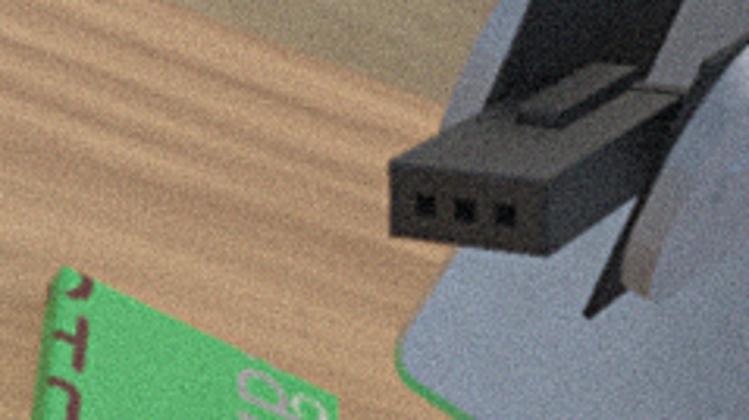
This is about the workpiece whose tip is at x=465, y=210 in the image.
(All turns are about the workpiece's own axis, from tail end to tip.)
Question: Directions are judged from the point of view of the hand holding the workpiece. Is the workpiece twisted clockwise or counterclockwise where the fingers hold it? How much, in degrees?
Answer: Clockwise, 25°
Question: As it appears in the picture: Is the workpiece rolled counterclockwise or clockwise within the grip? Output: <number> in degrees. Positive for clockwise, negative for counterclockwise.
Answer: -25
